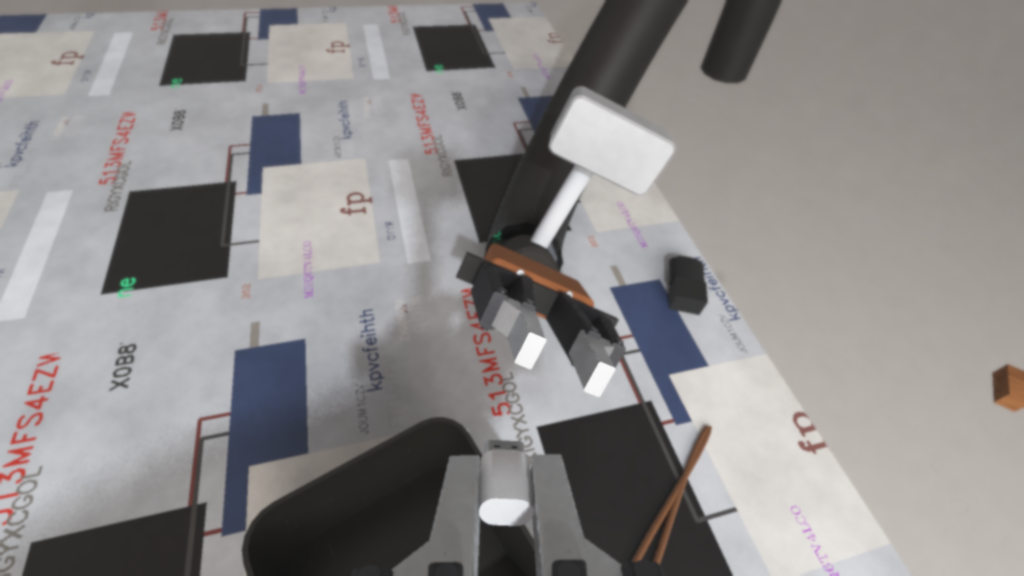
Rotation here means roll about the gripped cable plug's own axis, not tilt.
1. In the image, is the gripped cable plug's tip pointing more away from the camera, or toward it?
away
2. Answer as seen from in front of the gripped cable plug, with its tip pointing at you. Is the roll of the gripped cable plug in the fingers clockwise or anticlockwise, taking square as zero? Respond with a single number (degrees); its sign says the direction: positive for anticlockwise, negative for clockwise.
5
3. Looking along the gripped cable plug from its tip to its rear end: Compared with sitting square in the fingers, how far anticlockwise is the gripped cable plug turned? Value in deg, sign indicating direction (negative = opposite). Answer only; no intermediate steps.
5
